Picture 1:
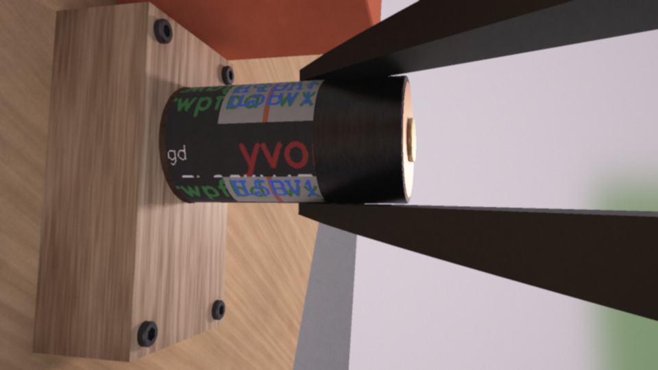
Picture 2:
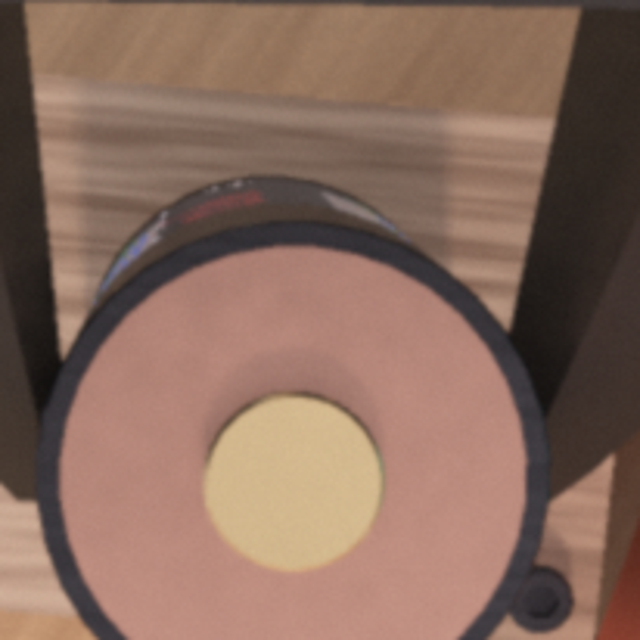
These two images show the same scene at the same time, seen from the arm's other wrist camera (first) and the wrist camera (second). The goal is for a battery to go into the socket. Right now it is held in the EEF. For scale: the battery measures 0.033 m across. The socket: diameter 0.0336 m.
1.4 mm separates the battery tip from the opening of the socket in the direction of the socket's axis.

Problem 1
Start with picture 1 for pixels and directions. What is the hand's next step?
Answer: It's lined up and straight, so guide it straight in.
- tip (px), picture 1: (195, 145)
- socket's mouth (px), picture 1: (191, 145)
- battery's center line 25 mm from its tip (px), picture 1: (277, 143)
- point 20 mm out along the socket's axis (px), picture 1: (256, 144)
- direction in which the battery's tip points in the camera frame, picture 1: [-0.97, 0.00, 0.24]
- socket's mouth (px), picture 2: (267, 360)
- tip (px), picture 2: (268, 361)
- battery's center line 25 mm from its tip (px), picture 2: (276, 400)
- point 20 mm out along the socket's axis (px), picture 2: (273, 390)
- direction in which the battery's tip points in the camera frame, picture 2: [0.00, -0.14, 0.99]
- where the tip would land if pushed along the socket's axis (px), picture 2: (268, 359)
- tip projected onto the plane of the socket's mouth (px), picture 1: (191, 145)
